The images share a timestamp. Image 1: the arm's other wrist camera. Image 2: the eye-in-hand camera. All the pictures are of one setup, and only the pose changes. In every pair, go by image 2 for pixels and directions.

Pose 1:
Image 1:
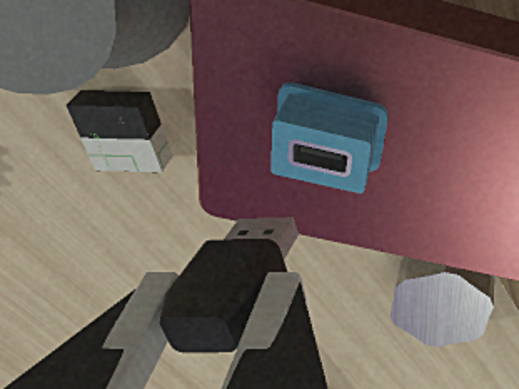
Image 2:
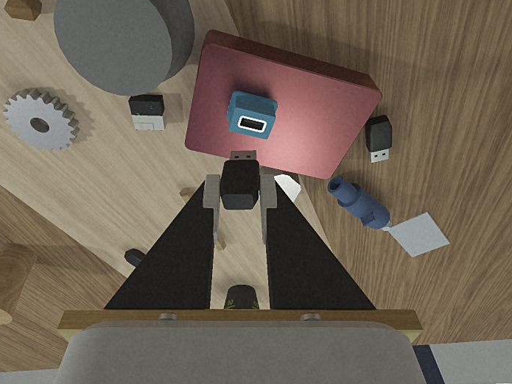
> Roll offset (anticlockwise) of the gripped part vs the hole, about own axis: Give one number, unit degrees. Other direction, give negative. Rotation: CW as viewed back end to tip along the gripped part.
+19.9
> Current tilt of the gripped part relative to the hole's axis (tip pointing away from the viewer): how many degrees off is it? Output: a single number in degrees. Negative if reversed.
+5.5
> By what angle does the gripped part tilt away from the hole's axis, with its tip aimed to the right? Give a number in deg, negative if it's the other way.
+3.5
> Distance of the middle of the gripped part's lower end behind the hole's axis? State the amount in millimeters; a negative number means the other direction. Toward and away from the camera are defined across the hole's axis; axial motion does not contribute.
-1.5
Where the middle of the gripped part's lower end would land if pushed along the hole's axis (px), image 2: [243, 122]

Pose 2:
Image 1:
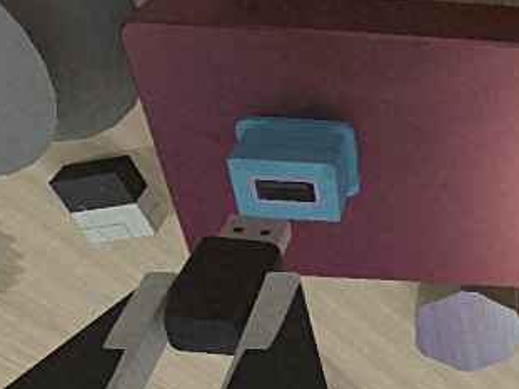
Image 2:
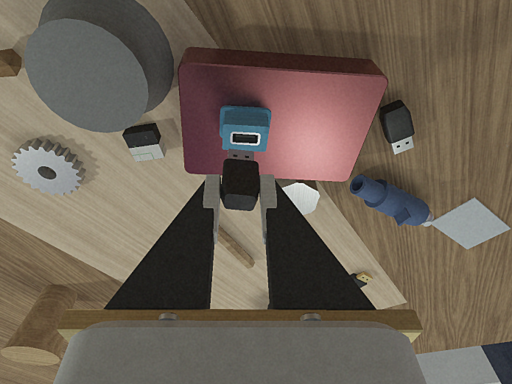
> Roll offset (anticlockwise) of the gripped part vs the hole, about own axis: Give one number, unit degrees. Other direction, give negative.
-2.4
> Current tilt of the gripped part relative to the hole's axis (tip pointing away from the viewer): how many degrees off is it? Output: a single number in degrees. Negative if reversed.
+3.5
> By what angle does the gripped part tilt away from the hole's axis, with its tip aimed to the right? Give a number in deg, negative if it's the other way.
+0.7
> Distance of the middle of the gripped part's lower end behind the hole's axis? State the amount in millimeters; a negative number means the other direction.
+0.5
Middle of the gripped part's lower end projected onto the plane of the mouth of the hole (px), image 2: [240, 139]

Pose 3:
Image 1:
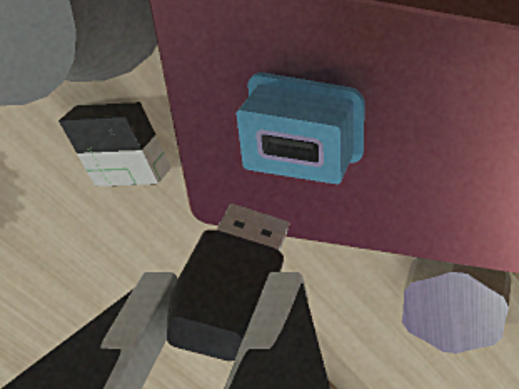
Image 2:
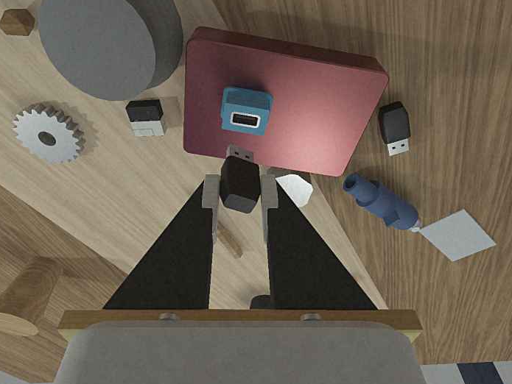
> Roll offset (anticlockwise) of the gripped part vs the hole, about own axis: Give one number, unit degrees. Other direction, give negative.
-14.9
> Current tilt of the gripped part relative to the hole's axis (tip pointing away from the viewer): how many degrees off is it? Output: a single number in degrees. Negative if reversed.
-0.5
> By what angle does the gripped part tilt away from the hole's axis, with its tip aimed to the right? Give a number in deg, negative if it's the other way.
-3.7
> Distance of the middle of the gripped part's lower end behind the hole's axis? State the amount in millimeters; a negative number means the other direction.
+4.8
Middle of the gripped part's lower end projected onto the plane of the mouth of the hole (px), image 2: [242, 127]
